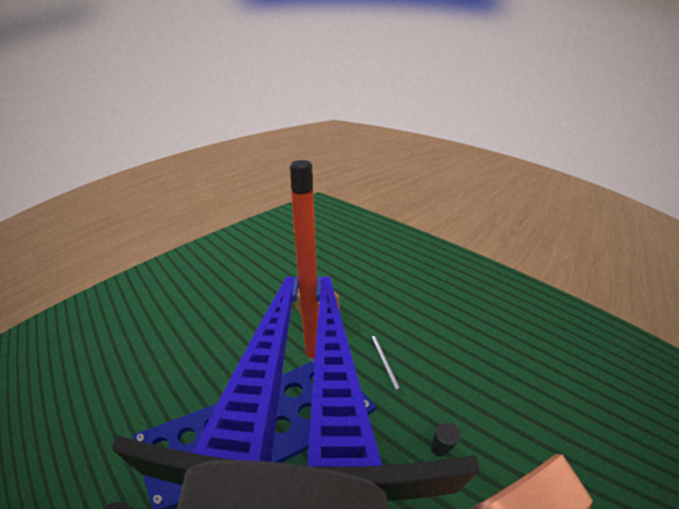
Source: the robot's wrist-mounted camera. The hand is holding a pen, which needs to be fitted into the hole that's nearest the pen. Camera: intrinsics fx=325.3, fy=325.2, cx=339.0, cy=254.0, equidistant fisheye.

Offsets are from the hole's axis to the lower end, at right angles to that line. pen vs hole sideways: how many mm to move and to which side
2 mm, right
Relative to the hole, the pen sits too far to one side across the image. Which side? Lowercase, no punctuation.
left
